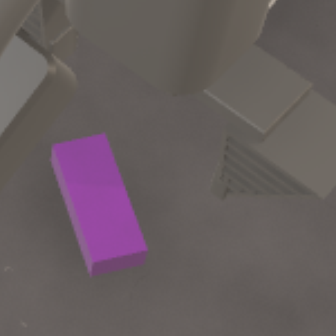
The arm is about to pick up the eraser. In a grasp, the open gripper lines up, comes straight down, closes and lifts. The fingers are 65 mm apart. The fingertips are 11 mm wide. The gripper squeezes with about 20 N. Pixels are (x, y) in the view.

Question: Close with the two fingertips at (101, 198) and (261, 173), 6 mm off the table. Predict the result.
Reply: A finger hits the eraser on the way in.
